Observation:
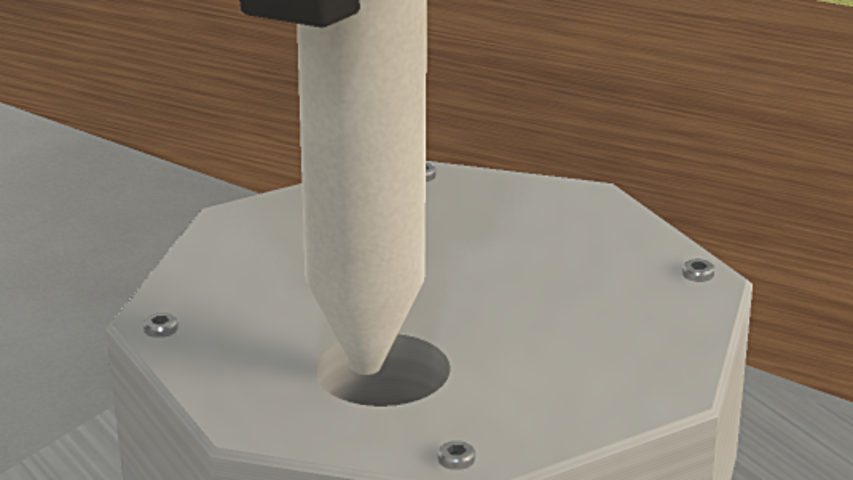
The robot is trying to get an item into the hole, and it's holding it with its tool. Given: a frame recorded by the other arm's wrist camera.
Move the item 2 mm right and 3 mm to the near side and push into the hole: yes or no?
No. That move goes the wrong way. Shift the item 2 mm right and 3 mm to the far side. Then slide it straight in.
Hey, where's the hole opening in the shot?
[383, 368]
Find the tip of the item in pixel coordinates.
[366, 367]
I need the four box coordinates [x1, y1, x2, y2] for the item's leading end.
[351, 359, 380, 374]
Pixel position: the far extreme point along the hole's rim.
[381, 333]
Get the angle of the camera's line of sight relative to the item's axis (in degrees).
58°
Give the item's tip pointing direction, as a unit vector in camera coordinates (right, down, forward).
[-0.03, 0.85, 0.52]
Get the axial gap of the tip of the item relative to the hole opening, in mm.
2 mm
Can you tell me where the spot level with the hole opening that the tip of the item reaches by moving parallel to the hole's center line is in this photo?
[366, 379]
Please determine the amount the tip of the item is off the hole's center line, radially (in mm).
4 mm
